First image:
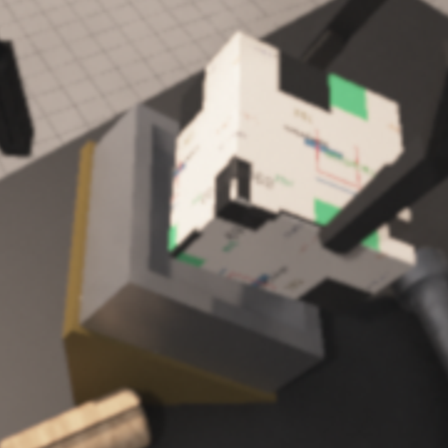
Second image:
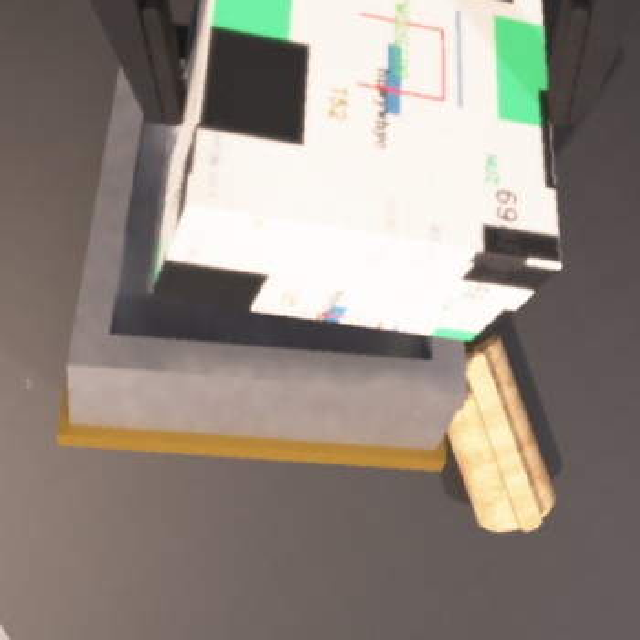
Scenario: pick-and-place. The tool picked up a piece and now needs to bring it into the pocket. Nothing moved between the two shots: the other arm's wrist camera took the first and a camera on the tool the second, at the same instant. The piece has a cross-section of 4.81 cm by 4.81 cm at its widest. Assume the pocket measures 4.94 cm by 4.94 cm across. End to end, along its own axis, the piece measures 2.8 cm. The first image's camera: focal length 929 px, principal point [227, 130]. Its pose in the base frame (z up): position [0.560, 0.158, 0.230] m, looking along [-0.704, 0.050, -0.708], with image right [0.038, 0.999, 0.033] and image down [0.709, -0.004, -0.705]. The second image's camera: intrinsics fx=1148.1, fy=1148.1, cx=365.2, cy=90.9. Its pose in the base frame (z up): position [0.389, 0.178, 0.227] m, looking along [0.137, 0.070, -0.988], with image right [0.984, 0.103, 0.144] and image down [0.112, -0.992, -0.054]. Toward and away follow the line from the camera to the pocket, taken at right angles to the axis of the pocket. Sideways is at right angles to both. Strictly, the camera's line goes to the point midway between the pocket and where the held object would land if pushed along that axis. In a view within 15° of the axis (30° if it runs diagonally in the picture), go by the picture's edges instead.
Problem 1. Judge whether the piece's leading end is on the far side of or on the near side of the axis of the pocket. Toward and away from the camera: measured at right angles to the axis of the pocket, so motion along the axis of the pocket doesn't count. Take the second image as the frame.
near side
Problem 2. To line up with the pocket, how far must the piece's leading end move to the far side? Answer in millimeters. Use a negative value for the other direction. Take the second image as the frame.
+2
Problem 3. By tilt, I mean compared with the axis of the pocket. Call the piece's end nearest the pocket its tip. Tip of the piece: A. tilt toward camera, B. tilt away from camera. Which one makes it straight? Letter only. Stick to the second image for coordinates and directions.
A
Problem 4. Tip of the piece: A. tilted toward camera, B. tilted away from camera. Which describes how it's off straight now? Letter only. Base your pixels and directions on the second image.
B
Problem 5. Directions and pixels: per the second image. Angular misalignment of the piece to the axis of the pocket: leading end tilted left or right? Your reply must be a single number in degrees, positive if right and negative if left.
-8
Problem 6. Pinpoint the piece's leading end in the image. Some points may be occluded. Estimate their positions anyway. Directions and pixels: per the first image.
[258, 203]
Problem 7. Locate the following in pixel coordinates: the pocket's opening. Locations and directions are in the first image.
[227, 226]
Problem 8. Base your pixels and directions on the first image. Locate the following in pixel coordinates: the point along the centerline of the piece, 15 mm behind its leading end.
[292, 173]
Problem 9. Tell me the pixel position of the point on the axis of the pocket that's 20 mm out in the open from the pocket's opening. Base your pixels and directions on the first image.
[274, 185]
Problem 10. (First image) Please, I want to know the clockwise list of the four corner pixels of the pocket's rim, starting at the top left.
[152, 123], [290, 191], [306, 334], [148, 270]
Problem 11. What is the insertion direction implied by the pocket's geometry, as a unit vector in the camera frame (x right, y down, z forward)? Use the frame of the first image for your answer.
[-0.60, 0.58, 0.55]
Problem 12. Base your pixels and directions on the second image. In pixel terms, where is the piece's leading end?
[328, 172]
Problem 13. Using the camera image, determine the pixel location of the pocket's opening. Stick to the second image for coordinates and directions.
[281, 210]
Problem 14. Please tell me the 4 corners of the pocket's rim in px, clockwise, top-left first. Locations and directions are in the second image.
[148, 78], [422, 109], [432, 360], [109, 334]
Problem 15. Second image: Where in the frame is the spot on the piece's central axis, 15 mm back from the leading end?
[356, 123]
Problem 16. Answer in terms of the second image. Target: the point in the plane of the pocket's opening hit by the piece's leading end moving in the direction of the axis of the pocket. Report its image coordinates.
[313, 229]
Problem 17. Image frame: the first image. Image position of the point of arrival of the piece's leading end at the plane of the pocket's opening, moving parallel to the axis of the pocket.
[218, 238]
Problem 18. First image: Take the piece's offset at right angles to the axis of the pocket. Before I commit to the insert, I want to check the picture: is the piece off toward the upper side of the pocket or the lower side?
It's off toward the lower side in the picture.
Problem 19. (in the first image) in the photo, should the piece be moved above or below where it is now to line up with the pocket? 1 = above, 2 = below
1
